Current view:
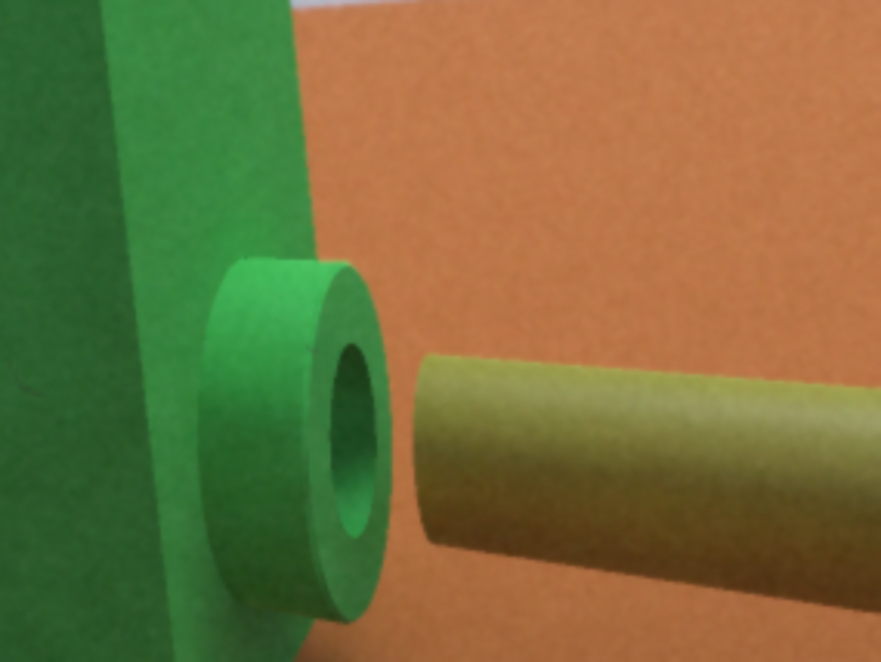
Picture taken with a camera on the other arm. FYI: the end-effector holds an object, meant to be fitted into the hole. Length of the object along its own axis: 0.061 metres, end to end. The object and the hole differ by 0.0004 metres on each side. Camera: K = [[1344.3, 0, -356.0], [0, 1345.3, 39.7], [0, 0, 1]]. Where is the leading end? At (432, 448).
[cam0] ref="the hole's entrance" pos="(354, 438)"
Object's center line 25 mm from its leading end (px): (835, 494)

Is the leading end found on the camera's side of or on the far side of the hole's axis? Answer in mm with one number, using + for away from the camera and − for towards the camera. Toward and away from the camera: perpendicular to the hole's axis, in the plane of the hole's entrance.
0

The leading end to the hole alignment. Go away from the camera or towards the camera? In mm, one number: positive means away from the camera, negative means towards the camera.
0

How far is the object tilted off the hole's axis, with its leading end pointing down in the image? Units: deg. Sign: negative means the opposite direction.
0
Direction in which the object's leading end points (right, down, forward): [-0.77, 0.06, 0.64]
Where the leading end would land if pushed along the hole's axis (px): (354, 439)
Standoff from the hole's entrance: 6 mm
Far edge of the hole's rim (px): (376, 441)
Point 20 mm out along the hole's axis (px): (645, 472)
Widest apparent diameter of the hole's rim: 195 px
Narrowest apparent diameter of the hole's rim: 46 px
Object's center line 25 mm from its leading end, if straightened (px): (835, 494)
